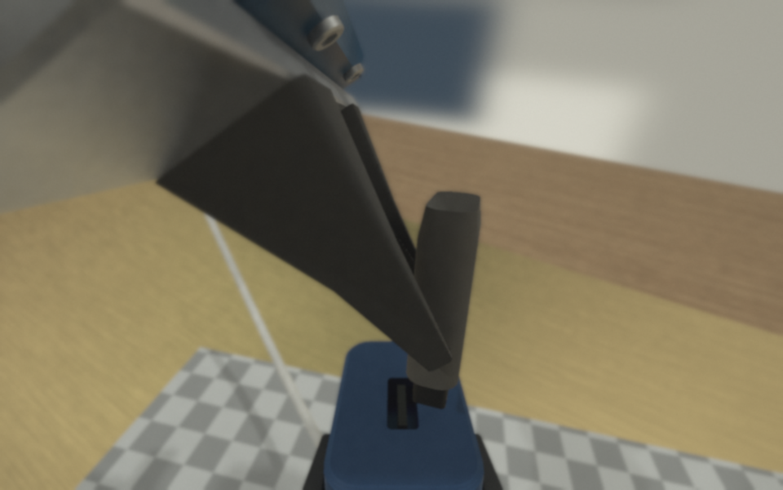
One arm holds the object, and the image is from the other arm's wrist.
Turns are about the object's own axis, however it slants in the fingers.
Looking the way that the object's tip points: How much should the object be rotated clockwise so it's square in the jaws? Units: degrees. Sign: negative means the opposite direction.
-16
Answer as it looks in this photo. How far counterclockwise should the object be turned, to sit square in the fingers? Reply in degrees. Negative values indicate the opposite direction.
16
